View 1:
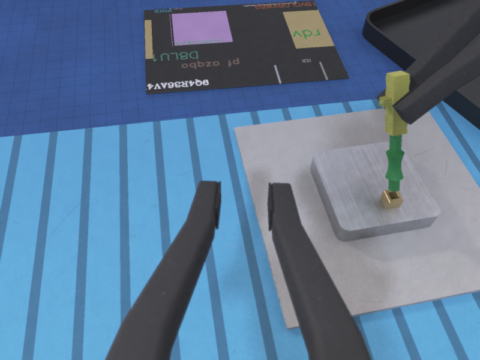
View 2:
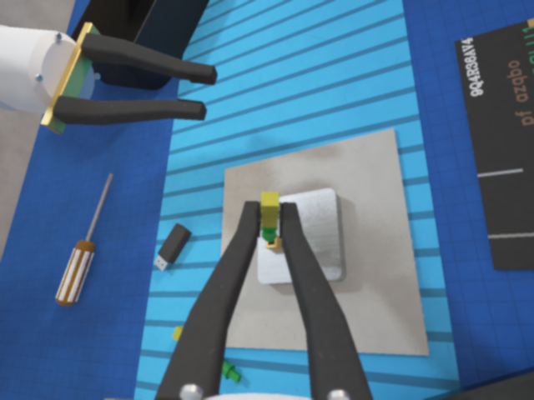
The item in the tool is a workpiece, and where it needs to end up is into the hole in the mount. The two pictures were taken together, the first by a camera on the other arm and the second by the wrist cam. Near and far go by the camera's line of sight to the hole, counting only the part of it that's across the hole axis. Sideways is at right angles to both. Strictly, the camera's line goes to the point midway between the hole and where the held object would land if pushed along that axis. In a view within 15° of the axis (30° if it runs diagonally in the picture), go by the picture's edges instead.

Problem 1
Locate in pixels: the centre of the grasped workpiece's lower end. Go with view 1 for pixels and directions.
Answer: [393, 189]

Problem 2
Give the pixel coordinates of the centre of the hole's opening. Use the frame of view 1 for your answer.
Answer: [393, 195]

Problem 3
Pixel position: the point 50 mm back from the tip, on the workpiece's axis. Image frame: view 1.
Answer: [396, 104]

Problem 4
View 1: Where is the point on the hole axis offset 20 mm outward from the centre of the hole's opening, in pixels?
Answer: [405, 173]

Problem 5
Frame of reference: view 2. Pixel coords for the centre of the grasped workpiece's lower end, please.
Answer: [269, 238]

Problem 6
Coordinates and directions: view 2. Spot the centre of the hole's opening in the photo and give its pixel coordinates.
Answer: [271, 241]

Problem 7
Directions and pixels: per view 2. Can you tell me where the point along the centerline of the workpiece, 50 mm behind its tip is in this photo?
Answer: [269, 210]

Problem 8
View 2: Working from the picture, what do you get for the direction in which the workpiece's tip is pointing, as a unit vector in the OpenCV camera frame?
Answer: [0.00, 0.40, 0.91]

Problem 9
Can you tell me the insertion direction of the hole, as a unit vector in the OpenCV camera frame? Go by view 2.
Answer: [0.47, 0.31, 0.83]

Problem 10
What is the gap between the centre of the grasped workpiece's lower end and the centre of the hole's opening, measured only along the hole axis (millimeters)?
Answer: 4 mm

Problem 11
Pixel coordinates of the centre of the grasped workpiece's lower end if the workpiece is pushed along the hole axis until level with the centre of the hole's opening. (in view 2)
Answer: [272, 239]

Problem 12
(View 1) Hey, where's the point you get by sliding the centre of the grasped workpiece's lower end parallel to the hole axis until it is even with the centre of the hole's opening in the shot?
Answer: [391, 194]

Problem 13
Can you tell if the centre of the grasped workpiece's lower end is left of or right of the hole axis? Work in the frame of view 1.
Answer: Left

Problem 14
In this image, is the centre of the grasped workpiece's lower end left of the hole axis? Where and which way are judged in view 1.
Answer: Yes

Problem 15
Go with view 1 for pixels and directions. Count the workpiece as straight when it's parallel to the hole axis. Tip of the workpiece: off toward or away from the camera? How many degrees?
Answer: Toward, 18°

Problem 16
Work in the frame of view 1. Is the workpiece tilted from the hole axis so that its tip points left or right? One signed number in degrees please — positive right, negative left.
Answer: 22

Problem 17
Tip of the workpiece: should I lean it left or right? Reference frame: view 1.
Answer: Left.

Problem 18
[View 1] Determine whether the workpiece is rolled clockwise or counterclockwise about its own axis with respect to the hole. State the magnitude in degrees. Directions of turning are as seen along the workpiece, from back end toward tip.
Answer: Can't tell exactly from this view: probably between 7° clockwise and 32° counterclockwise. A closer look or another angle would help.

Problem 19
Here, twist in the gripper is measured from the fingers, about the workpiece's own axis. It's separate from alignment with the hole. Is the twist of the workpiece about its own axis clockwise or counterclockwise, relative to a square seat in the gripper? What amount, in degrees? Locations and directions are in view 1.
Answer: Hard to tell from this view: probably between 28° clockwise and 11° counterclockwise. I'd look again from closer, or from another side.
